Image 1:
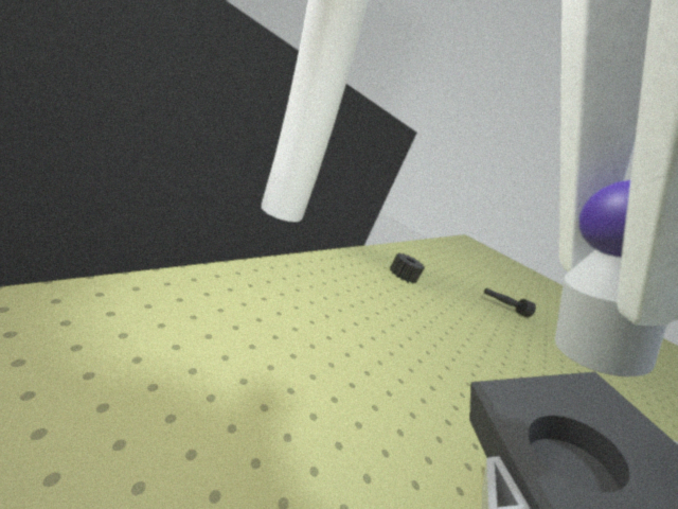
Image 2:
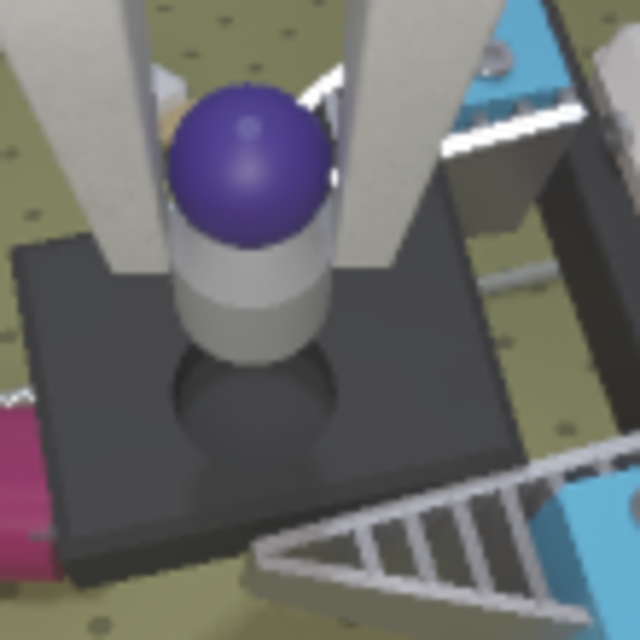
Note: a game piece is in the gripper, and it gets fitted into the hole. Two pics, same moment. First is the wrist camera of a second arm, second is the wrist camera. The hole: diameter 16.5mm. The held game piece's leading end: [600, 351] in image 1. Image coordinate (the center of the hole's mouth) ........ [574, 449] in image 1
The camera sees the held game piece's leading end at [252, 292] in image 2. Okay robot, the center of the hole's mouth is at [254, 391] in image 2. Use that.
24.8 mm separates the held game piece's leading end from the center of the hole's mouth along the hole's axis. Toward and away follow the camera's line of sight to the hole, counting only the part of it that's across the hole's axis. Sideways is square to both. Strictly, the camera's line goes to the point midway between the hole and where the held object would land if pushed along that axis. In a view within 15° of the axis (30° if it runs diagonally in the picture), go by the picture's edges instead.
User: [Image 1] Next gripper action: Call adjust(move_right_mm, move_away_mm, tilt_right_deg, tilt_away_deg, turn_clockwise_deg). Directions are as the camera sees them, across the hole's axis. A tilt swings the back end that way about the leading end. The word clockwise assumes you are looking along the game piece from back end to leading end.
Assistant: adjust(-0.6, -0.4, 0, 0, 0)
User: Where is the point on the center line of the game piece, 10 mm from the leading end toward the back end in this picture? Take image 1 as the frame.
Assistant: [611, 302]
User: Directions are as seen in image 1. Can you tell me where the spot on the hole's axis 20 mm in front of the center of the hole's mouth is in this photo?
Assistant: [590, 372]
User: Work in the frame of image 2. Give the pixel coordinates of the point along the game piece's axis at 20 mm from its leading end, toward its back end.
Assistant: [250, 193]
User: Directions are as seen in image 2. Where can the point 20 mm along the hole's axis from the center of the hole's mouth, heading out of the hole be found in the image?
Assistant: [252, 320]
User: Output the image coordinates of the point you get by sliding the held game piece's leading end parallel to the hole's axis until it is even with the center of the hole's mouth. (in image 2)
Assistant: [254, 384]
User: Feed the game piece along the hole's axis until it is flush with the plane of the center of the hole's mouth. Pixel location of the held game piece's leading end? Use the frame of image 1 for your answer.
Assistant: [579, 449]
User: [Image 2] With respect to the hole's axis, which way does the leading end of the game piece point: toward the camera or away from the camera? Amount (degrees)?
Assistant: 0 deg
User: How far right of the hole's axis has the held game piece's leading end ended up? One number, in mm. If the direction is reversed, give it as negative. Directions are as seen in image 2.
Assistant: 0.0
